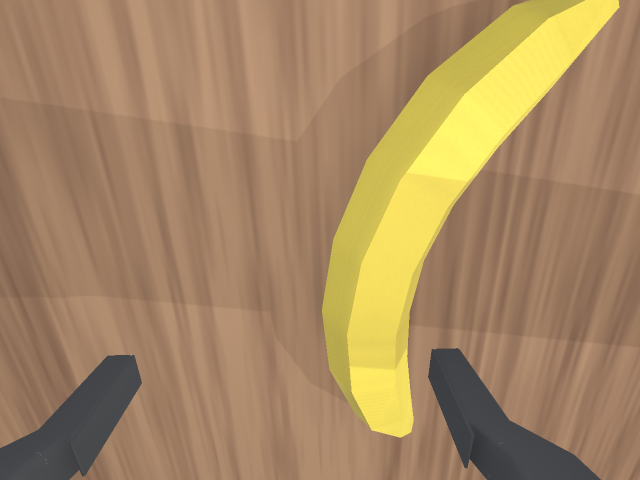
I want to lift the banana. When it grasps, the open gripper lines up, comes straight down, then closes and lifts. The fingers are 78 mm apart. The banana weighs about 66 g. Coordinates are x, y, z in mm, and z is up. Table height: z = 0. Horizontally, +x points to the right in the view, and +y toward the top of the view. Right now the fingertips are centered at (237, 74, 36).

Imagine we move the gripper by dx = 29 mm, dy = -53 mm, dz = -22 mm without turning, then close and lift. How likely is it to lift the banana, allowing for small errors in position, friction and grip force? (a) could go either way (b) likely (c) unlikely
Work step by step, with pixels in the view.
Open fingertips: (269, 435) and (471, 430)
Their height above the table: 14 mm
Way in: clear.
The fingers overlap it by 3 mm from their tips.
They meet a corner or a slope.
That's too steep for friction to hold.
Answer: c

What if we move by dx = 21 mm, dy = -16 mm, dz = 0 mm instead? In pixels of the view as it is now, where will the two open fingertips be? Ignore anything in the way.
(223, 411) and (495, 405)

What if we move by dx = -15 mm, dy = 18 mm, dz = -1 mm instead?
(65, 308) and (376, 301)

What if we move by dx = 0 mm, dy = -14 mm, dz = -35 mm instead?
(189, 331) and (397, 327)

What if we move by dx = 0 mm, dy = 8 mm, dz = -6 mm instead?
(143, 329) and (426, 323)

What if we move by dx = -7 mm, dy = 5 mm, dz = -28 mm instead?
(154, 299) and (386, 294)

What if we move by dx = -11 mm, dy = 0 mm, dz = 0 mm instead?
(96, 370) and (389, 364)
